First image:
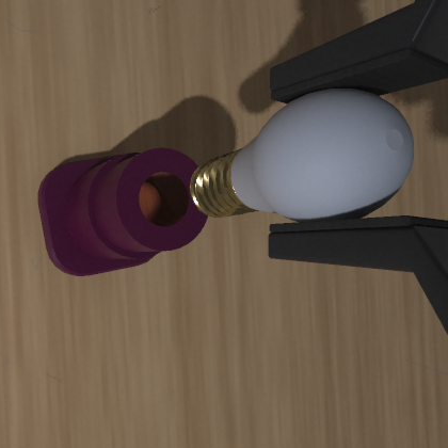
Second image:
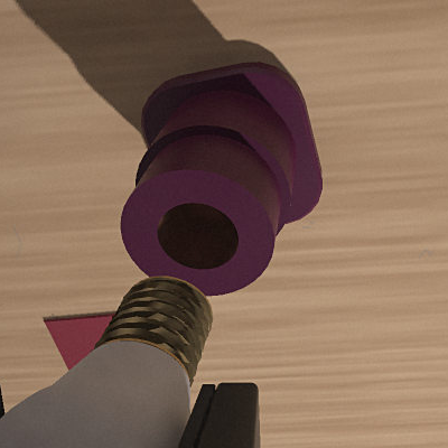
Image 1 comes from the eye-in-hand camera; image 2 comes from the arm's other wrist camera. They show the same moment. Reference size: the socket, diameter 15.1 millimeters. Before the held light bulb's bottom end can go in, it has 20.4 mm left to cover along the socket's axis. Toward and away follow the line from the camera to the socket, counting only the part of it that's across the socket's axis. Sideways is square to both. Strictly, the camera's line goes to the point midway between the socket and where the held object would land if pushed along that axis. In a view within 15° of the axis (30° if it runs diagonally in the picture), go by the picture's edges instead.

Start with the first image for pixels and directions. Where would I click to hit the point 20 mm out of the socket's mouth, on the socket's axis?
(210, 188)
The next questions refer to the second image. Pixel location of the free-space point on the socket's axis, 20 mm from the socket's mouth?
(170, 311)
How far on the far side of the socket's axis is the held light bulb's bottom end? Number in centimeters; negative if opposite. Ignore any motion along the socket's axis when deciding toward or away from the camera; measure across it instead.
-0.1
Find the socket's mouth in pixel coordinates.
(198, 237)
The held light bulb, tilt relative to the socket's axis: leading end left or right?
right
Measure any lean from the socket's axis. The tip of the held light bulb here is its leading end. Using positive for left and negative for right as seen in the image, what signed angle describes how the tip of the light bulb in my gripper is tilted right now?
-3°
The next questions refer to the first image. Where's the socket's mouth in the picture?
(164, 199)
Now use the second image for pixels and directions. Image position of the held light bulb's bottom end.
(170, 309)
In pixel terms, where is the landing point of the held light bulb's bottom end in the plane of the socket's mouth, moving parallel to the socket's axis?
(198, 234)
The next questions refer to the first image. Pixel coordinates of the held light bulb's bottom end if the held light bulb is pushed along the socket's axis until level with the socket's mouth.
(166, 200)
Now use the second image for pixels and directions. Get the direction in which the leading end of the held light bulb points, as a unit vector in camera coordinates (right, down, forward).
[0.04, -0.46, 0.89]
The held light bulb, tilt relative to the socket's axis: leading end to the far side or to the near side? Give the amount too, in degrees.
1 degree to the far side
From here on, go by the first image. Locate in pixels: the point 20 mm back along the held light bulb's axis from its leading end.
(283, 170)
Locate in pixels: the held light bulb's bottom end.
(213, 189)
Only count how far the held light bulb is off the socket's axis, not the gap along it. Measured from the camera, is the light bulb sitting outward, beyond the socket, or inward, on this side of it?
Outward
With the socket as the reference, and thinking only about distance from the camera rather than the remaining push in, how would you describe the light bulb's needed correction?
Closer to the camera
